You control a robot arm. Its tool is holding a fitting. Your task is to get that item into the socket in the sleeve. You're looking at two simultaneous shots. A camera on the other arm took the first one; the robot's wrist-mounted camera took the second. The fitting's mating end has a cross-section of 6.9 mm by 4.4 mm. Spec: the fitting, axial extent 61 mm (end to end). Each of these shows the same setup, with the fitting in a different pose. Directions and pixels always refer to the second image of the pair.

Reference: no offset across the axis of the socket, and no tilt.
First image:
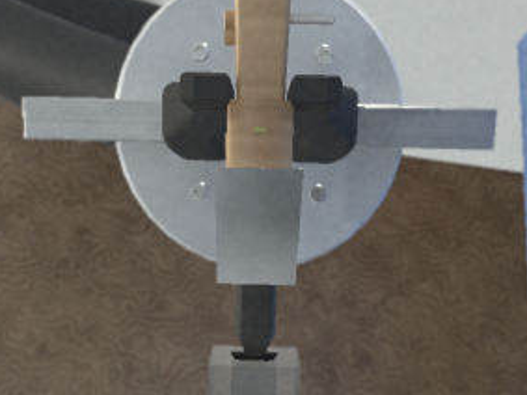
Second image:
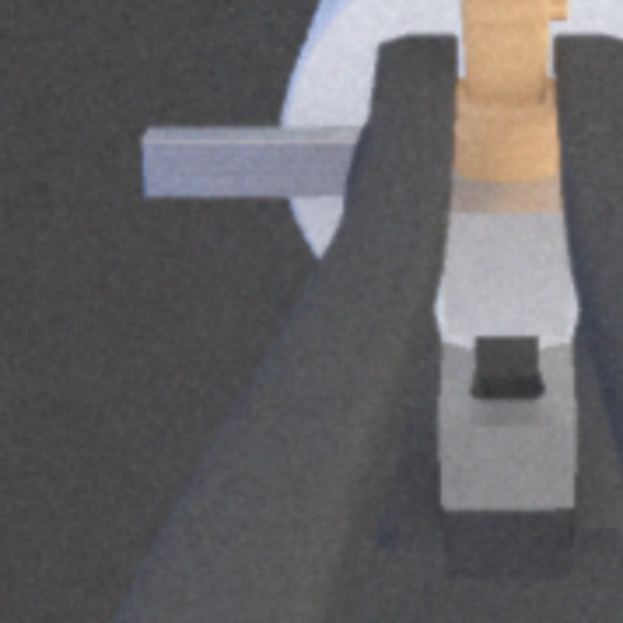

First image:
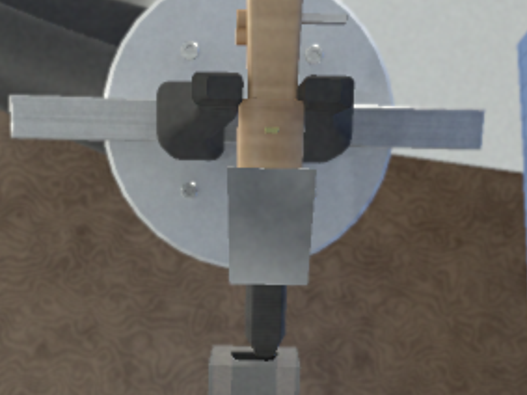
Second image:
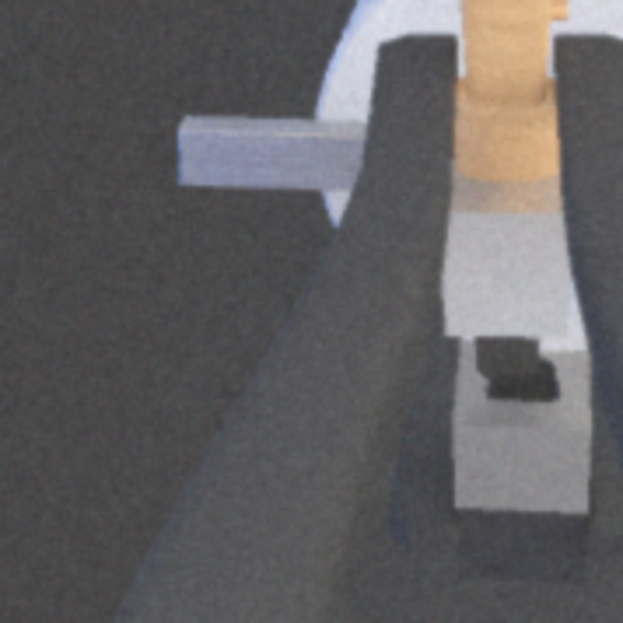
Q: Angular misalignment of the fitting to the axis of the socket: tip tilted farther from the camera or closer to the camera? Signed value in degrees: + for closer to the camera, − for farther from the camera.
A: 0
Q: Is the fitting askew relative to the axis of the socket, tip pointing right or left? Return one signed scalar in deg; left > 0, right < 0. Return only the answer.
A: 0
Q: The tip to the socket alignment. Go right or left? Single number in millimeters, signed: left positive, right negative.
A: -2
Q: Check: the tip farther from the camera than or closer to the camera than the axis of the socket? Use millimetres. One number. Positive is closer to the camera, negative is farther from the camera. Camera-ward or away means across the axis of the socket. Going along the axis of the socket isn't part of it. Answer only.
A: 0
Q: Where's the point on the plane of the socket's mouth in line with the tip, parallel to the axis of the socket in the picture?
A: (507, 376)

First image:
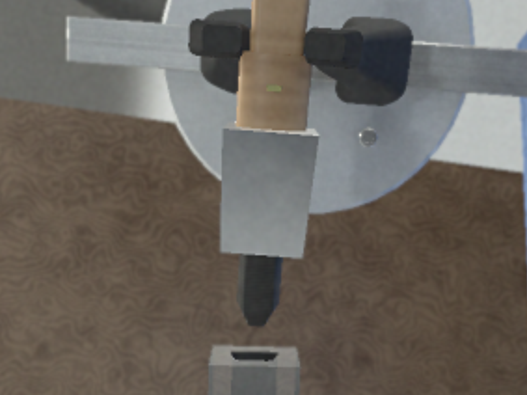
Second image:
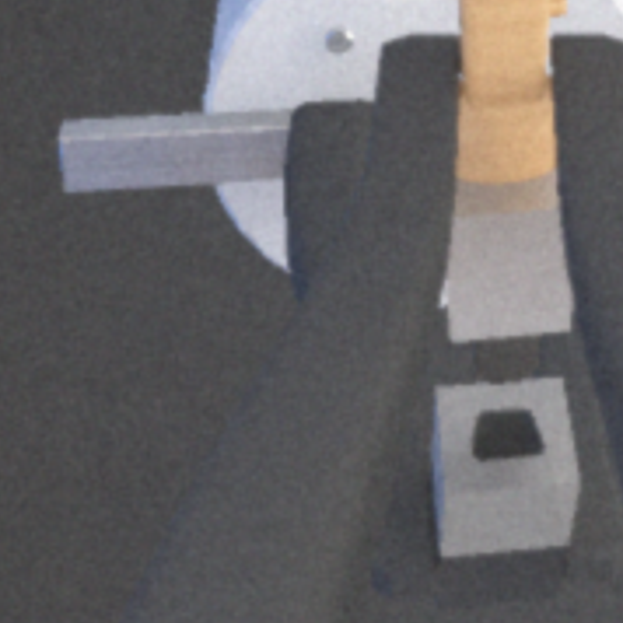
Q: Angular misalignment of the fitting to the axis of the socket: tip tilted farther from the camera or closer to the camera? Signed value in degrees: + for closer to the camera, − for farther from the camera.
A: 7
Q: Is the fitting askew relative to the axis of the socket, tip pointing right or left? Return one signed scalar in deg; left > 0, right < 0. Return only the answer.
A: -5
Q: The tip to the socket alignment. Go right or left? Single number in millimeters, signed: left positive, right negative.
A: -1
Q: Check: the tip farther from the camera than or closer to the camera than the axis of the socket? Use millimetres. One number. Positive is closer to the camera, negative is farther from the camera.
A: -3
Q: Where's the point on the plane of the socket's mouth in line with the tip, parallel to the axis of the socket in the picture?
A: (501, 406)

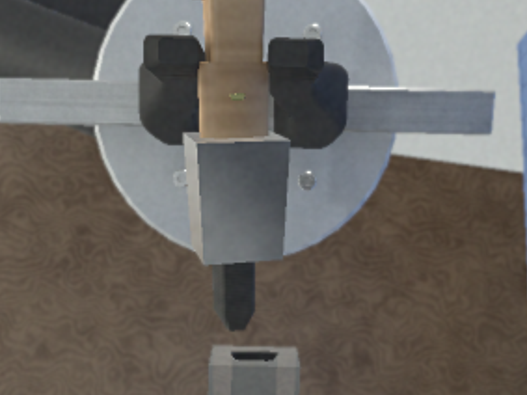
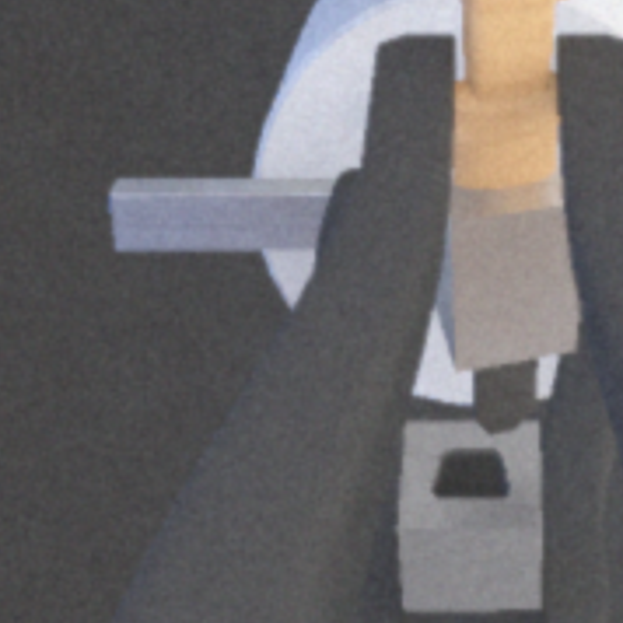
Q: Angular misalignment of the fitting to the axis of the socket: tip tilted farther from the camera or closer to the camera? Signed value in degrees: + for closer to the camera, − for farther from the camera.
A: 10
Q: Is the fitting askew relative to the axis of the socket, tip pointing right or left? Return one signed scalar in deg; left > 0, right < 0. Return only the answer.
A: 1
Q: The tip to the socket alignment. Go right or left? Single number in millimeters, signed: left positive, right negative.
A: 3
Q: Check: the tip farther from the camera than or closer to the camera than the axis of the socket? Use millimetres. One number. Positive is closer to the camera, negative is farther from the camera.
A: -2
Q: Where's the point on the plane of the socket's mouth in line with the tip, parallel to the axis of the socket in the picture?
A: (500, 456)
